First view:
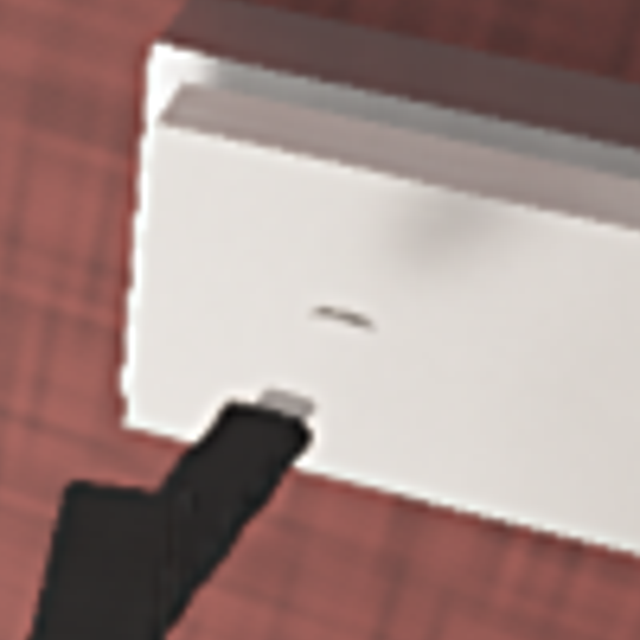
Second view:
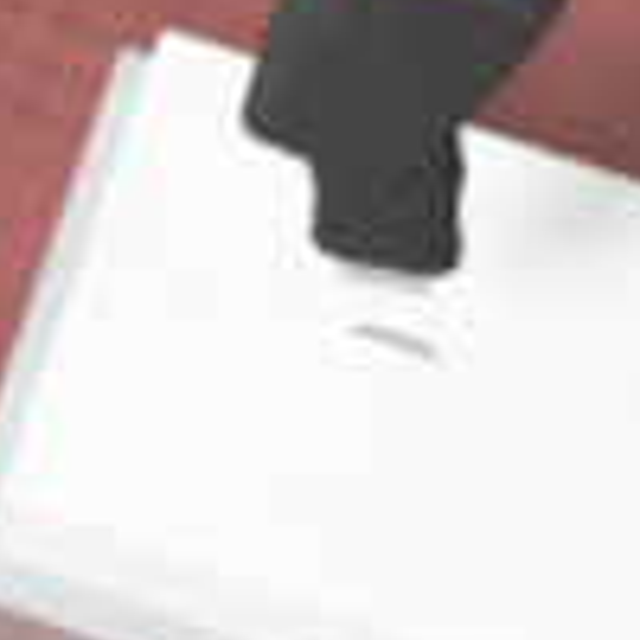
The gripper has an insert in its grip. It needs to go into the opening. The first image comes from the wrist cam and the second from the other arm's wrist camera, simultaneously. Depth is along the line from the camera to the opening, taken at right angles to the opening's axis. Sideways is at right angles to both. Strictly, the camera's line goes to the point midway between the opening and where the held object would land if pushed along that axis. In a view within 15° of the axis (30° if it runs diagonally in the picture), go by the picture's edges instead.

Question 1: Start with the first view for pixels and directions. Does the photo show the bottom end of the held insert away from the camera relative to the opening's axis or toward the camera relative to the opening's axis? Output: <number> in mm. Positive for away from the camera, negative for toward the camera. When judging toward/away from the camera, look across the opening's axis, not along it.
+2.6
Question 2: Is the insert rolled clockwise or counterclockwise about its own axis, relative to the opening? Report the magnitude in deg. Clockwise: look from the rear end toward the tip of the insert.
Counterclockwise, 3 degrees
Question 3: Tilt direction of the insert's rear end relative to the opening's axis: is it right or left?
Left
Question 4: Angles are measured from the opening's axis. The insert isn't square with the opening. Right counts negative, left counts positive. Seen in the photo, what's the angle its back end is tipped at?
8°
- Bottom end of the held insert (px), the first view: (290, 395)
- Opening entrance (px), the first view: (343, 316)
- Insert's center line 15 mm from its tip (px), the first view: (215, 490)
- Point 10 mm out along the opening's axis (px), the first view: (314, 378)
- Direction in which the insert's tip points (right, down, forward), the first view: [0.43, -0.45, 0.79]
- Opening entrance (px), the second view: (401, 338)
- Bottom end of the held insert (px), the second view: (386, 284)
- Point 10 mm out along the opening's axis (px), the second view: (427, 262)
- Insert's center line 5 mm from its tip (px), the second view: (385, 240)
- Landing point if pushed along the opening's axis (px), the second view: (361, 361)
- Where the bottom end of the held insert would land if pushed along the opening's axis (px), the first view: (320, 332)
